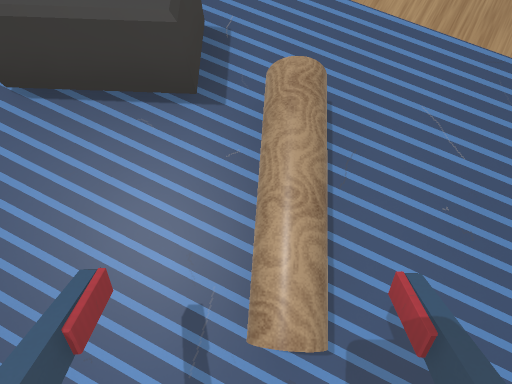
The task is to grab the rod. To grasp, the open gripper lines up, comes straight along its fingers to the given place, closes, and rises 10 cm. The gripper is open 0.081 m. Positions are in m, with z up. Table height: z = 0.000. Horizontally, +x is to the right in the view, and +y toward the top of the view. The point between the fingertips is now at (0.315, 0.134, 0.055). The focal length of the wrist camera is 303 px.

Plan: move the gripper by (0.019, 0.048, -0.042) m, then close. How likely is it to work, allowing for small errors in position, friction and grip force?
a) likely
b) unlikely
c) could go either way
a
